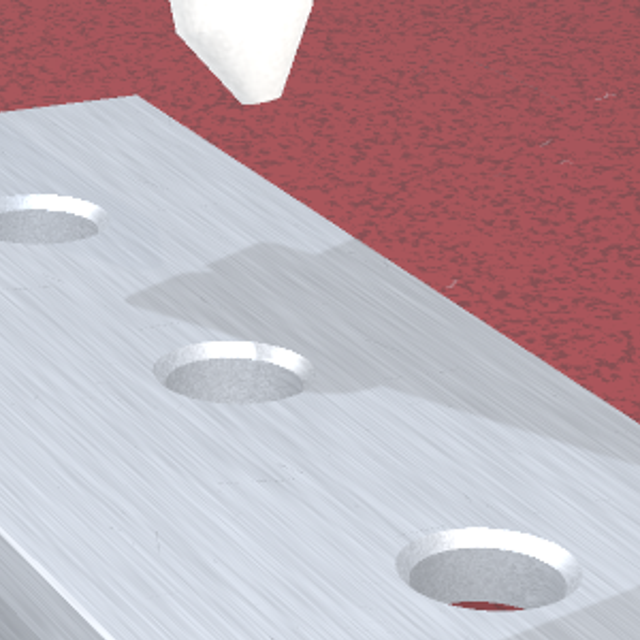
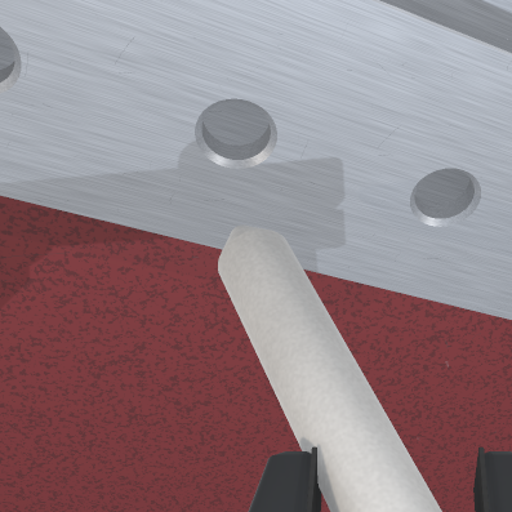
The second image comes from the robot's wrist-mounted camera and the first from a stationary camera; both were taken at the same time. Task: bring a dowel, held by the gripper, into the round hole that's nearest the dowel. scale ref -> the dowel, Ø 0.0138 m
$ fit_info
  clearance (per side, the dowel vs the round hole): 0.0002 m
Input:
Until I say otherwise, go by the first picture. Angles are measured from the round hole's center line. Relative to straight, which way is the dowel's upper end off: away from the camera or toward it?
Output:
Its upper end is off away from the camera.
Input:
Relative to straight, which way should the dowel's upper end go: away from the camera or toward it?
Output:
Its upper end should go toward the camera.
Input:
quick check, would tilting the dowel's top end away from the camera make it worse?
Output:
yes
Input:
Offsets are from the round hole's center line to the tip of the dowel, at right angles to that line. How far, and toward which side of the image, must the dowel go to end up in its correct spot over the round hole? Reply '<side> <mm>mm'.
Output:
left 1.9mm
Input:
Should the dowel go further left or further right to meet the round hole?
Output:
left
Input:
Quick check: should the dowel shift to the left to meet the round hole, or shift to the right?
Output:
It should shift to the left.
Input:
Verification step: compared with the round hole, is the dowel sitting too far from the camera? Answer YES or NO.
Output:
YES
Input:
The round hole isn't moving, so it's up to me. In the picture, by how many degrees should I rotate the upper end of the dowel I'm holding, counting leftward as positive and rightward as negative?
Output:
-14°
